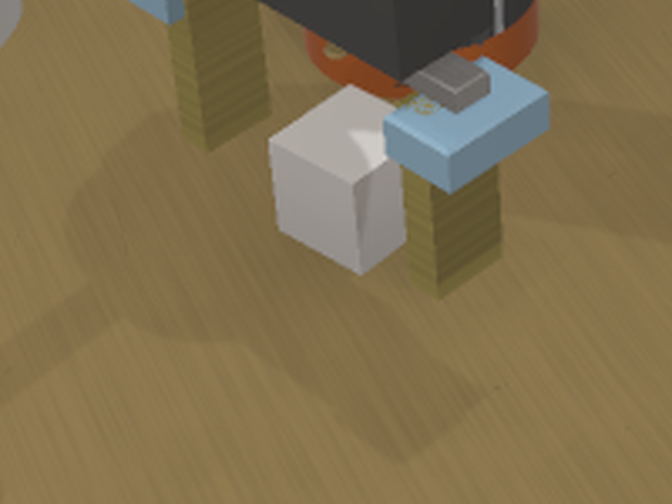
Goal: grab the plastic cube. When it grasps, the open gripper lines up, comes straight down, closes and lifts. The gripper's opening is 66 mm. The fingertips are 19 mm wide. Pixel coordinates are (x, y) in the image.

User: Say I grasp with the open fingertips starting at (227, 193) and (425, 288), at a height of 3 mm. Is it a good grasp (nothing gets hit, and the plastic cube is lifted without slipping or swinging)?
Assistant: Yes
